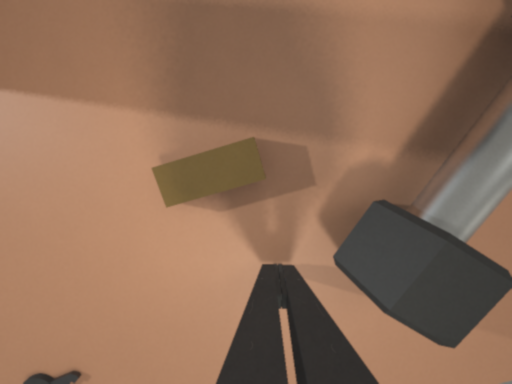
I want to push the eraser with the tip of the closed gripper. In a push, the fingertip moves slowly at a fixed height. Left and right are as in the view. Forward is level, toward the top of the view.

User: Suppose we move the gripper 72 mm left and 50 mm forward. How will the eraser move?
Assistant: It slides, and turns clockwise by about 30° (seen from above).

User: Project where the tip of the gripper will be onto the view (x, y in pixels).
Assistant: [141, 179]

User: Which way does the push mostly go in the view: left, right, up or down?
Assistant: left

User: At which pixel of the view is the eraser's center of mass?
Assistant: [211, 172]

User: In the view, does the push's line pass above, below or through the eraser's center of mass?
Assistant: Below it
